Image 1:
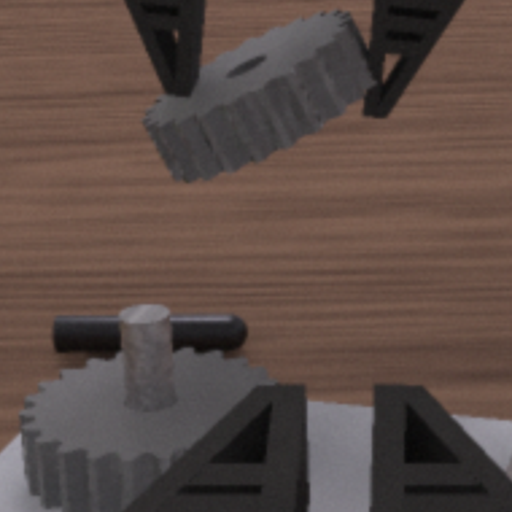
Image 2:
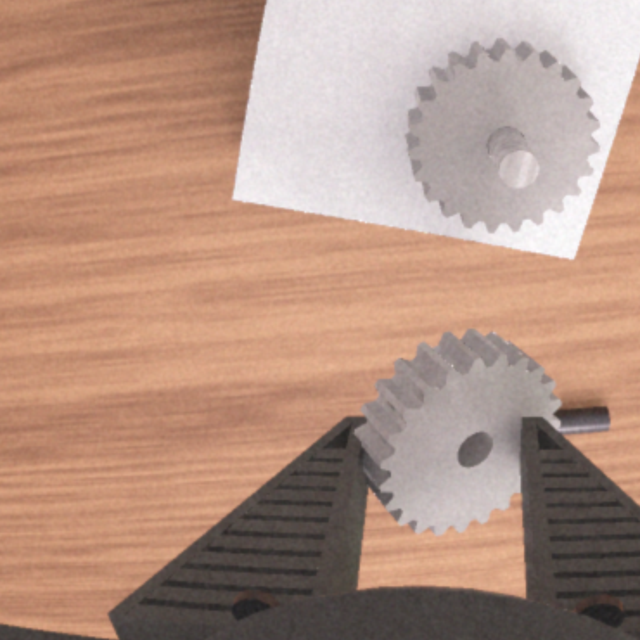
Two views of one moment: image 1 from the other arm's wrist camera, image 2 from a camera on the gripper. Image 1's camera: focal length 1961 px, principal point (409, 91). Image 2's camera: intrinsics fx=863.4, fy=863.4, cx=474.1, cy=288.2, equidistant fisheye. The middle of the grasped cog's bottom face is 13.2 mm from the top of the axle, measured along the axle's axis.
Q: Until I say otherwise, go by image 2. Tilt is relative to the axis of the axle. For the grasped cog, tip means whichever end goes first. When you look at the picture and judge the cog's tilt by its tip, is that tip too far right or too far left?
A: The tip is too far left.
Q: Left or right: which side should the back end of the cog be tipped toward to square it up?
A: Left
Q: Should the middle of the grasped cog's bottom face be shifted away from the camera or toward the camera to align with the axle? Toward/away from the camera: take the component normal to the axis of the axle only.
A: toward
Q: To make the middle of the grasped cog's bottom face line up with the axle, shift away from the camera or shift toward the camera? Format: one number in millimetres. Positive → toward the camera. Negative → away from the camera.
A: 33
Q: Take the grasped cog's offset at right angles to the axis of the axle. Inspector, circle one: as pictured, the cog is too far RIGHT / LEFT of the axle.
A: Left
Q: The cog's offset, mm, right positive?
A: -22 mm
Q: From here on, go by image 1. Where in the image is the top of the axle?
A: (144, 313)
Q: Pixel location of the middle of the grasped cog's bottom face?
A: (275, 121)
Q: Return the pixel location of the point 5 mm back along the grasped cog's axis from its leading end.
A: (259, 91)
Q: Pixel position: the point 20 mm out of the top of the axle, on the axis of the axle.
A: (133, 162)
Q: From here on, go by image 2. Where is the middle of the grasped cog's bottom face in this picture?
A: (445, 420)
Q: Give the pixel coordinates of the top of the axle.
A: (519, 169)
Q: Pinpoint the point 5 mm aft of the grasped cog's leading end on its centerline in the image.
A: (461, 436)
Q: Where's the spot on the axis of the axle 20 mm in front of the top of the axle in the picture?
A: (546, 221)
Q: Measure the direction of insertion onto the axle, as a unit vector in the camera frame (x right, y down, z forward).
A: [-0.13, -0.47, 0.87]
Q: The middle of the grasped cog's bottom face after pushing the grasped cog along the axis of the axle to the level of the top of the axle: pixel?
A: (437, 374)
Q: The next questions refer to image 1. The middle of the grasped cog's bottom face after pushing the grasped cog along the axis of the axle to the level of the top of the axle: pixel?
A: (280, 210)
